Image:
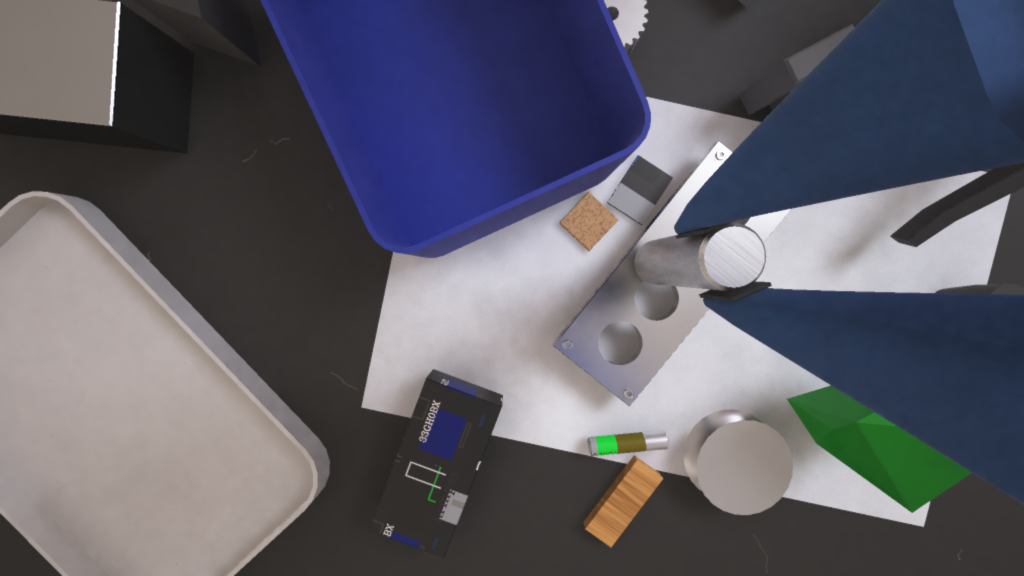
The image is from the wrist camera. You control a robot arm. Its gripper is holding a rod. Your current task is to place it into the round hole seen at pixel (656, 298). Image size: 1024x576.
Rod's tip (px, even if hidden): [655, 262]
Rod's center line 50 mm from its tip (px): [698, 259]
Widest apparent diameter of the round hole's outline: 45 px
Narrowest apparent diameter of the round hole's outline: 44 px
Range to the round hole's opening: 23.6 cm
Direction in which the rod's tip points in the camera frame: [0.00, -0.04, 1.00]
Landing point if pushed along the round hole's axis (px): [654, 262]
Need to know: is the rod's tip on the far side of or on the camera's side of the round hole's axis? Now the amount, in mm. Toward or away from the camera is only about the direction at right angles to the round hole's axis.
Camera's side, 2 mm
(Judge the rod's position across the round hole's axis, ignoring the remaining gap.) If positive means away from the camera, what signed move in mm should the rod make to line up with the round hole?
+2 mm
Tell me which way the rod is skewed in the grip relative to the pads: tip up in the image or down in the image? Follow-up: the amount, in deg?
0°
